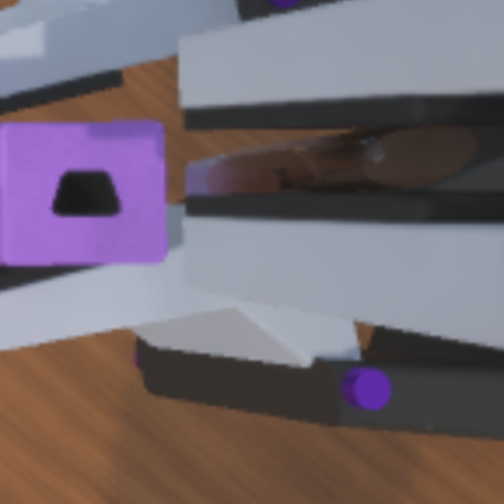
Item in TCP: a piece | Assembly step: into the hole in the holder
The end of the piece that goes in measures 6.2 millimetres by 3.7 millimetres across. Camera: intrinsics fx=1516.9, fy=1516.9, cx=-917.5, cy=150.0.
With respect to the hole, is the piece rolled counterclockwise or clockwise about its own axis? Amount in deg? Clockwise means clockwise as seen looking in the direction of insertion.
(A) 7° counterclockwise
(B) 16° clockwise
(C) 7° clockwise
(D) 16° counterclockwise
D
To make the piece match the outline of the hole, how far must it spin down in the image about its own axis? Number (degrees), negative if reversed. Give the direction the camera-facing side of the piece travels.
-16
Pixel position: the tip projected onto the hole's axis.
(130, 194)
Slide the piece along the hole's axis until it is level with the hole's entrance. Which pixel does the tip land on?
(158, 177)
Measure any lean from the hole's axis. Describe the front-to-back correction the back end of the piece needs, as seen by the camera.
Leaning away from the camera
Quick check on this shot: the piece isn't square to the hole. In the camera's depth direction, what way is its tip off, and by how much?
Away from the camera, 8°
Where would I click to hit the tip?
(205, 177)
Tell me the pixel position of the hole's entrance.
(86, 193)
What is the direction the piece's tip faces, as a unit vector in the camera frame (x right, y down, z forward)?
[0.12, 0.08, 0.99]
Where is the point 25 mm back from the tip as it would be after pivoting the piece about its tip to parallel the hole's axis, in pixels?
(438, 177)
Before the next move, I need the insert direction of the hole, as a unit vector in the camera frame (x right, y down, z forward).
[-0.02, 0.02, 1.00]
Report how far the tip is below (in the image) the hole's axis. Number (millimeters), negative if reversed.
-1.6
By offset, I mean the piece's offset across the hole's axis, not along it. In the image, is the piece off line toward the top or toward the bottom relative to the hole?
Toward the top
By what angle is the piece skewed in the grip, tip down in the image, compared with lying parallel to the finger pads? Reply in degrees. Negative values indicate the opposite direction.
4
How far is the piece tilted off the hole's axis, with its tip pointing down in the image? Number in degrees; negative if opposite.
4
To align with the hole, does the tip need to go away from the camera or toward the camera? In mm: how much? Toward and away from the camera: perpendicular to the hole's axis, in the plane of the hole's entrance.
Toward, 7.4 mm
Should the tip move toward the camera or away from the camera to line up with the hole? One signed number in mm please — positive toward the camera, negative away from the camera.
7.4
